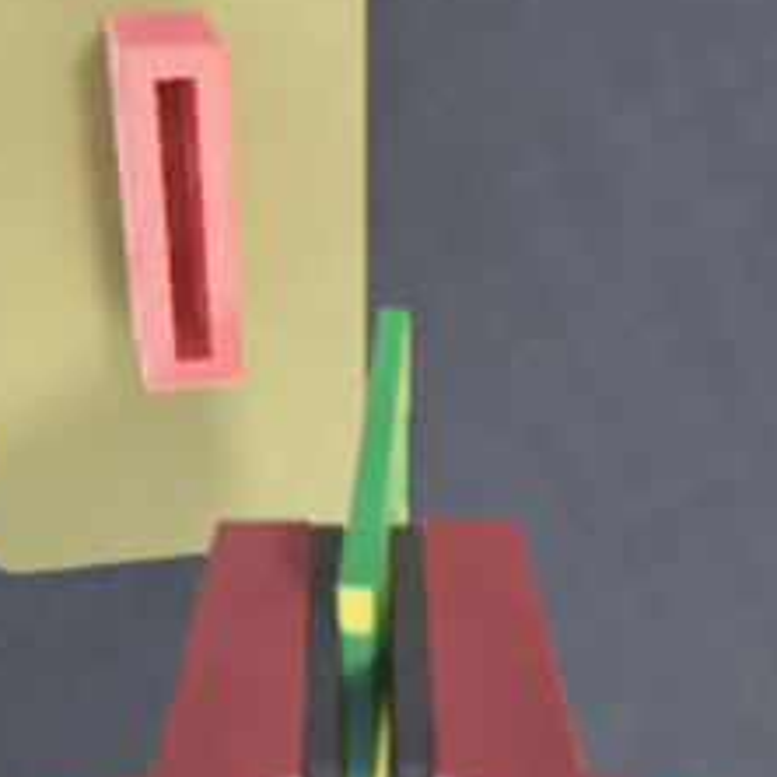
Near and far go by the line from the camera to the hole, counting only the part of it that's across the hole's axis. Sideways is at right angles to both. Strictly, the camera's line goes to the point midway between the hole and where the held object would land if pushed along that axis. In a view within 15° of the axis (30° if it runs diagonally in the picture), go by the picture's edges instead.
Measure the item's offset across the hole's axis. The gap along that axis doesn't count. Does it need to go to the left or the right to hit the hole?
left

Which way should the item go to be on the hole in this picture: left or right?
left

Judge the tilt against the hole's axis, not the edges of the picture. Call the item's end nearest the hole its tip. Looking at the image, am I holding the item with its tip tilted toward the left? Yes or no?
No

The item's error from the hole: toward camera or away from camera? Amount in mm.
Away from camera, 14.2 mm.
